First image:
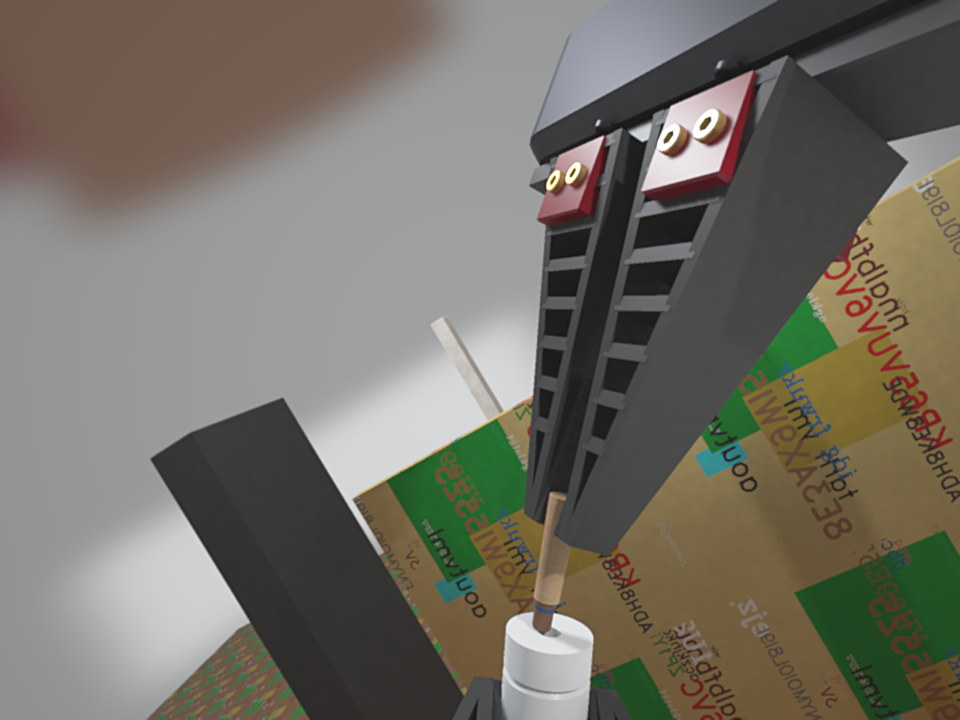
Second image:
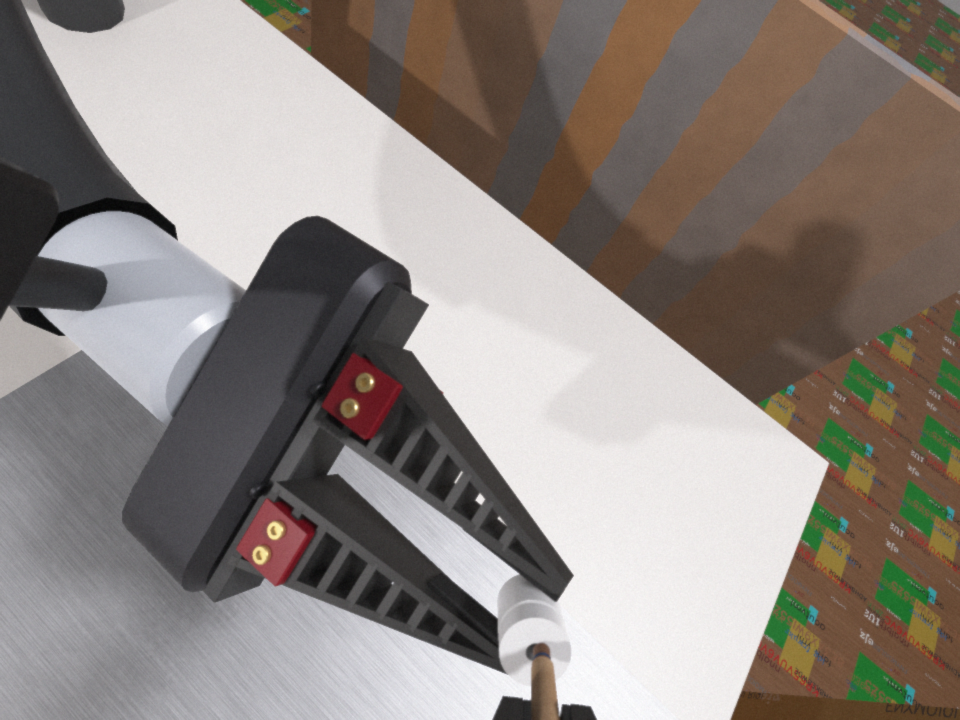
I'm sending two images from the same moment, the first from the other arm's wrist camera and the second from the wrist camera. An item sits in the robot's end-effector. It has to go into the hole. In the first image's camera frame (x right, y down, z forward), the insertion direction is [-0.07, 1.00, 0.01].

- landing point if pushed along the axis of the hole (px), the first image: (540, 629)
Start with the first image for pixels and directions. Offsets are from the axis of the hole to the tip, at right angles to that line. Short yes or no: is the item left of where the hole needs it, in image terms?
Yes
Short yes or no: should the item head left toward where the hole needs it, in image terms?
No
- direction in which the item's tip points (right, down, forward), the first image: [-0.18, 0.98, 0.02]
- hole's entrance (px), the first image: (549, 631)
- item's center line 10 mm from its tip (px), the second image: (543, 680)
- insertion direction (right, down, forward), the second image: [0.01, -0.08, 1.00]
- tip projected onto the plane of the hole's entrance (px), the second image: (541, 648)
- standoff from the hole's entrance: 0.3 mm
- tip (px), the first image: (541, 627)
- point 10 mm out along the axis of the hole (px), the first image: (553, 579)
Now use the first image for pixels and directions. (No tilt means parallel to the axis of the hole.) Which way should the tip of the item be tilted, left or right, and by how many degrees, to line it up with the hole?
Right, 6 degrees
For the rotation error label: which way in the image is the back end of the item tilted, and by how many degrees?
Right, 6°
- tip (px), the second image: (541, 649)
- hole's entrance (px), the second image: (535, 652)
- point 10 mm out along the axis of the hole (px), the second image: (539, 680)
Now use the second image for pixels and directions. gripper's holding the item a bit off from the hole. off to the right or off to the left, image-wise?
to the right
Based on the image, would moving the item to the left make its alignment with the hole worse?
No
